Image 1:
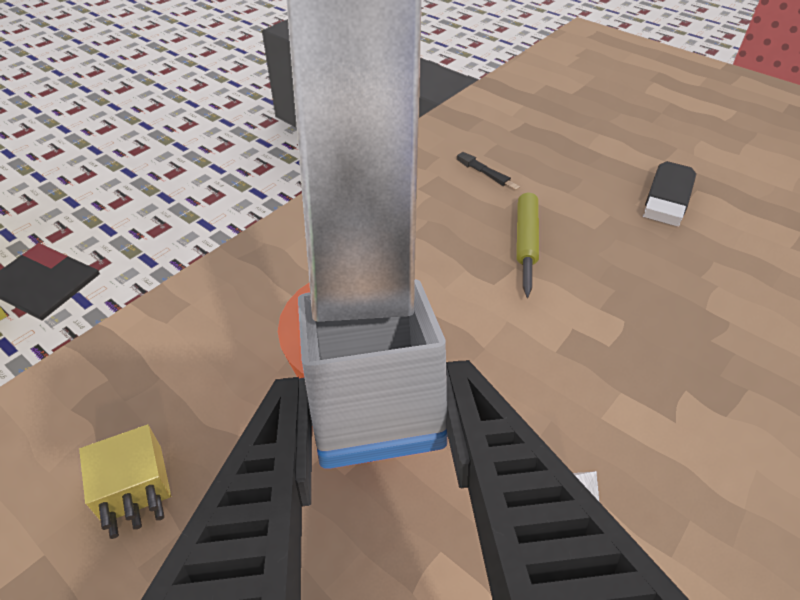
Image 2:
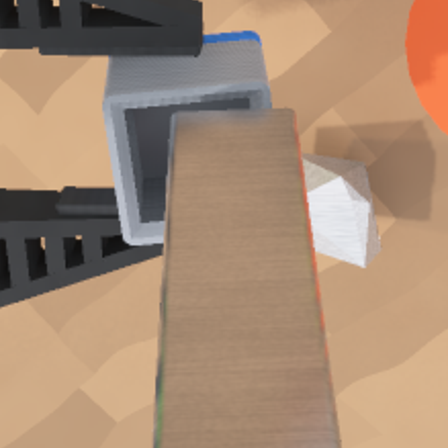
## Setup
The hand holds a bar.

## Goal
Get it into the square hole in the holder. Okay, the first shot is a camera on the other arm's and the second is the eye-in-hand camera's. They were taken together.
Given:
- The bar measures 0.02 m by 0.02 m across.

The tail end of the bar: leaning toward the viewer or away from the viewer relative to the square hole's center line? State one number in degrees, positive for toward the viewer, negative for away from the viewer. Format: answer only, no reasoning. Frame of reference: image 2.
-3.4

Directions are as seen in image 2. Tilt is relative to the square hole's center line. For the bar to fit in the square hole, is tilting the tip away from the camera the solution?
Yes

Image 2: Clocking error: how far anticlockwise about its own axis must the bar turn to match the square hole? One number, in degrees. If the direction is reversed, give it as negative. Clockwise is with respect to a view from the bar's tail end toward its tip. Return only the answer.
3.0

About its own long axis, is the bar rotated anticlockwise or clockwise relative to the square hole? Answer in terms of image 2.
Clockwise

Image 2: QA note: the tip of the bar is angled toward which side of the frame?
Right

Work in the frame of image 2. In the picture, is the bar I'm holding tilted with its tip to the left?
No

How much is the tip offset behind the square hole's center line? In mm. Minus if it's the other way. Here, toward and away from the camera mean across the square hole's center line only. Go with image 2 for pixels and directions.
0

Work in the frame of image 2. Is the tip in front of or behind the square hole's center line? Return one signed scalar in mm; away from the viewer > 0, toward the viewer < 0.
0

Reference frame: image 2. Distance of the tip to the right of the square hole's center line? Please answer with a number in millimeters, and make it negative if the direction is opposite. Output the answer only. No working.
7

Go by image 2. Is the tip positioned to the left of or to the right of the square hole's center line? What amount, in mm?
7 mm right
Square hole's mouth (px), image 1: (366, 317)
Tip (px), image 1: (360, 292)
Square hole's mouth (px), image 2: (194, 166)
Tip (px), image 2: (235, 166)
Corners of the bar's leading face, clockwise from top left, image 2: (169, 111), (296, 107), (297, 217), (178, 222)
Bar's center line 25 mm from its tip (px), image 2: (238, 245)
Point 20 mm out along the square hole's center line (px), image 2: (196, 220)
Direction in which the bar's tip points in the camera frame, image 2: [-0.07, -0.56, 0.83]
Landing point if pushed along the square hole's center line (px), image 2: (235, 160)
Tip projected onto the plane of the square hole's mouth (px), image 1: (361, 301)

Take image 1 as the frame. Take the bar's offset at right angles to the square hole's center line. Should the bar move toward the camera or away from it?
toward

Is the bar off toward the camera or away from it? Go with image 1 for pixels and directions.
away
